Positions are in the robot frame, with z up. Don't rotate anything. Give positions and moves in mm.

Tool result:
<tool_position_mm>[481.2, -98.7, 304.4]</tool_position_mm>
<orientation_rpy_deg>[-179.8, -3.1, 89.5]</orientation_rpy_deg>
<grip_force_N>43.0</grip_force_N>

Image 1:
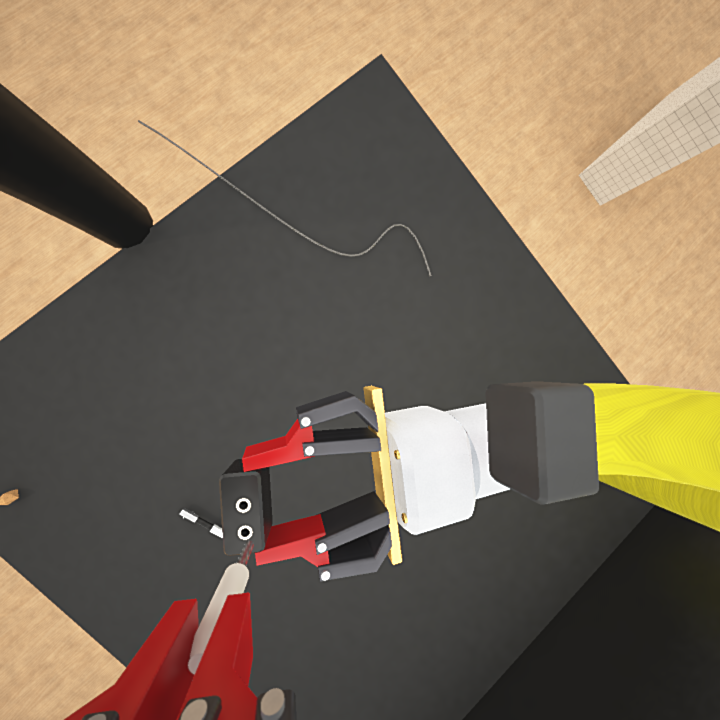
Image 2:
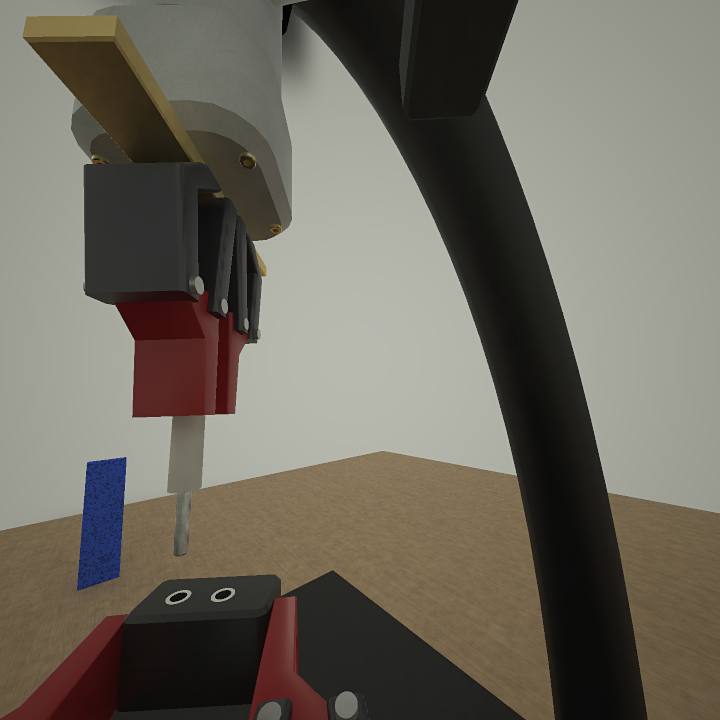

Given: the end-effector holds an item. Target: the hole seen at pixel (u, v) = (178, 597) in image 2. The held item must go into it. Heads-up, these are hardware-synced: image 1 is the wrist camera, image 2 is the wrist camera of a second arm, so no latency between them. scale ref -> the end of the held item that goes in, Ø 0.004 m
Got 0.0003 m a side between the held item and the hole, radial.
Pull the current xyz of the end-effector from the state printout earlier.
[481.2, -98.7, 304.4]
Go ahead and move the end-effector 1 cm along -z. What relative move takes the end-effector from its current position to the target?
[0.0, 0.0, -10.0]
